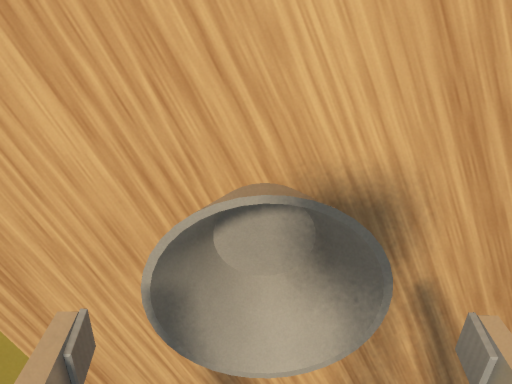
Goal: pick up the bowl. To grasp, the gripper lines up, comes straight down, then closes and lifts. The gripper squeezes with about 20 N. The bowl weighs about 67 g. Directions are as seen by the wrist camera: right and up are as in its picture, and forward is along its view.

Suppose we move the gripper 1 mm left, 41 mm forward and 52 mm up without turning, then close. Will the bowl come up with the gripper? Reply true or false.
false

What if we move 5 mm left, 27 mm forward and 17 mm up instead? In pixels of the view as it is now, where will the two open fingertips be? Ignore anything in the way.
(103, 252) and (410, 256)

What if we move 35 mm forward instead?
(126, 299) and (419, 302)

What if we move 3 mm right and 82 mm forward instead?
(160, 276) and (390, 278)

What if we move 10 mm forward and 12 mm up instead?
(103, 277) and (446, 280)

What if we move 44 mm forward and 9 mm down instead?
(132, 317) and (410, 319)
